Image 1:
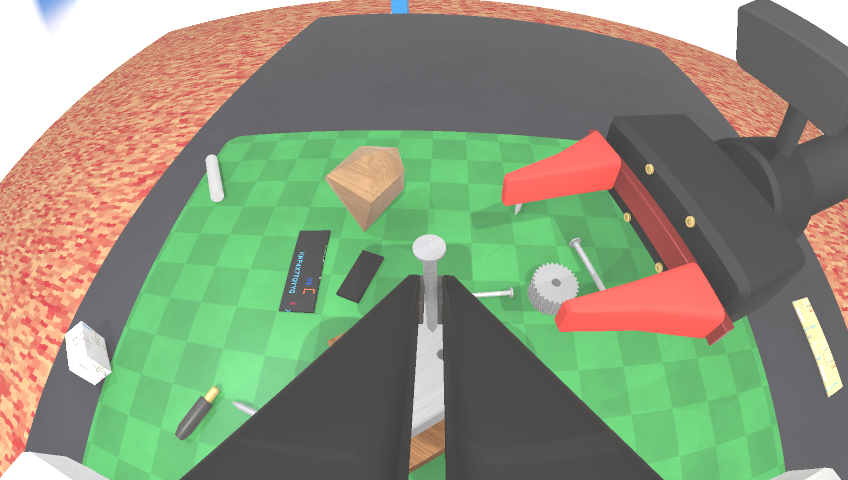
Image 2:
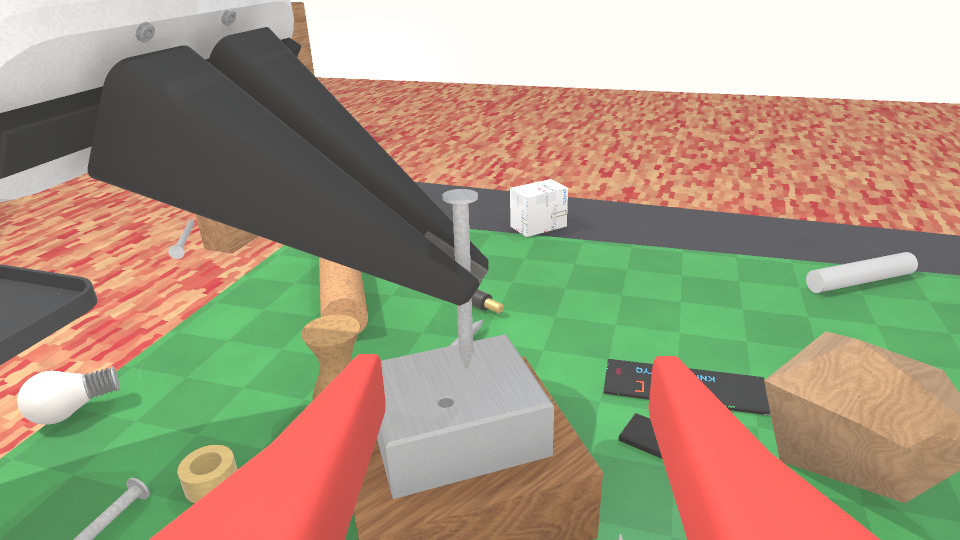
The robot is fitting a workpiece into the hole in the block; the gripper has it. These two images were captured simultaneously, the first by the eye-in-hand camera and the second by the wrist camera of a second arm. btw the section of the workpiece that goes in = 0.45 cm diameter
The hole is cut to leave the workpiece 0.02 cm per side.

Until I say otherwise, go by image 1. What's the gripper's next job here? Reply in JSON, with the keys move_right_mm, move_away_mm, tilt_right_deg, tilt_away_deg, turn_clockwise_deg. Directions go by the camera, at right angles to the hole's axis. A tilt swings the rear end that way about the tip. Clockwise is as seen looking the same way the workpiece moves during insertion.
{"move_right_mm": 5.0, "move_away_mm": -5.8, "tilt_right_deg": 2, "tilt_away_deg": 0, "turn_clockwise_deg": 0}

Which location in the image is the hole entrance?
x=442, y=353

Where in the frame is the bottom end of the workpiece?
x=432, y=331

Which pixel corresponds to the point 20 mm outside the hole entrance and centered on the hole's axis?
x=444, y=335

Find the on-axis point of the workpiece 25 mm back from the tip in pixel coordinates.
x=431, y=303

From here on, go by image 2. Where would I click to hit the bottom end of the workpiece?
x=466, y=369

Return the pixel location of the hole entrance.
x=445, y=401

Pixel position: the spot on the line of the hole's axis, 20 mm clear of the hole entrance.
x=442, y=350

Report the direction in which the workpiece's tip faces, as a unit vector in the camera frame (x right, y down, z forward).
[0.02, 0.90, 0.44]

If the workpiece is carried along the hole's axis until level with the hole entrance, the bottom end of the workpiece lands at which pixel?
x=468, y=395

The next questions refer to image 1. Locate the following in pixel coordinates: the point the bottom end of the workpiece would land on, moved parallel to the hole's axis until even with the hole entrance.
x=432, y=341

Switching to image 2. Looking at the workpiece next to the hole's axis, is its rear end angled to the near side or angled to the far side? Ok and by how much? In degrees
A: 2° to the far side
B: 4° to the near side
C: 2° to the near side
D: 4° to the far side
A
